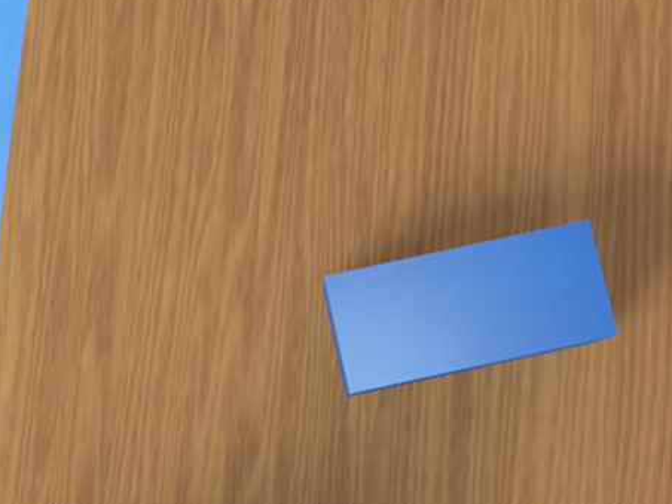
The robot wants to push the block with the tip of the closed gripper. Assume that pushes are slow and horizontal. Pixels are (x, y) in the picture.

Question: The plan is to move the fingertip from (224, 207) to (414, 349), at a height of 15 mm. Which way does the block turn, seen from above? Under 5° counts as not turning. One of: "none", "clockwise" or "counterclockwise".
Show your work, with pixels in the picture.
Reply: In the picture, it goes mostly right.
The center of mass is at (462, 311).
The push's line passes below the center of mass.
Pushing right, below the center of mass, turns it counterclockwise.
Answer: counterclockwise
